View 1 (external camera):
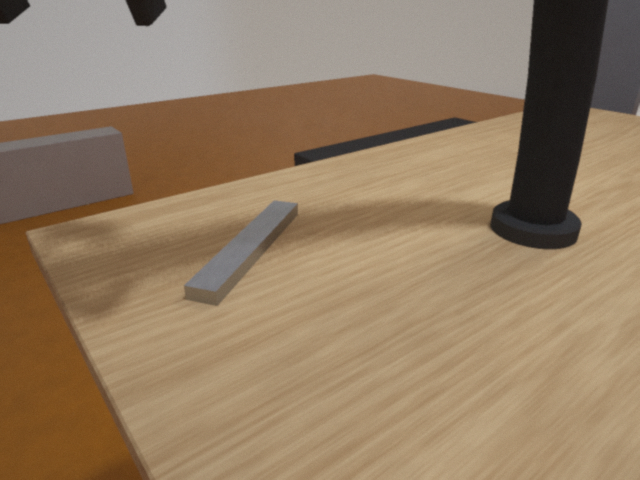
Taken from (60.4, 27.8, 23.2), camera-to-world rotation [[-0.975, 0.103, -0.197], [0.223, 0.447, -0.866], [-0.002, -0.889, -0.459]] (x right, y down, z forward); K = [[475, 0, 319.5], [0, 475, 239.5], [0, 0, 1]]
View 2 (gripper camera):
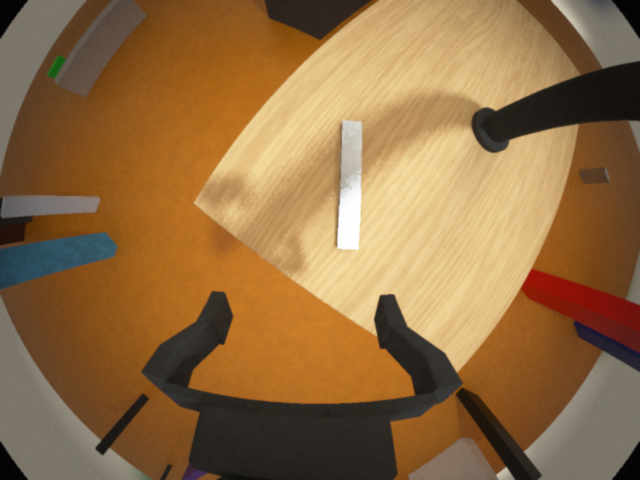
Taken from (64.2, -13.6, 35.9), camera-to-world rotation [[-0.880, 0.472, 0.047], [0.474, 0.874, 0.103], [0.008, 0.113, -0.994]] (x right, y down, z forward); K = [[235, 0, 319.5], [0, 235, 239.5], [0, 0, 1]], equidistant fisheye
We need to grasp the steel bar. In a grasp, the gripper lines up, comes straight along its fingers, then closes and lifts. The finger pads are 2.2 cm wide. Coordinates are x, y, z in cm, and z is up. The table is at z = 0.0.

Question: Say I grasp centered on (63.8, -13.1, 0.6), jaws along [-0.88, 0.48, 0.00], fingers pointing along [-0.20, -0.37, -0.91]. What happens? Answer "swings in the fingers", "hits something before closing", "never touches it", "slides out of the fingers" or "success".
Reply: hits something before closing
